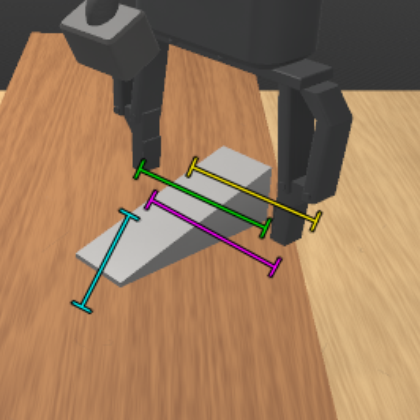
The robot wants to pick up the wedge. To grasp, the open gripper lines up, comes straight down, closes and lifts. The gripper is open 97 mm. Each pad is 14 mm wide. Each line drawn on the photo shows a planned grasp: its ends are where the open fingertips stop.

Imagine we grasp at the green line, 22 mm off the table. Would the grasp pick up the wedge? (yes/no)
yes
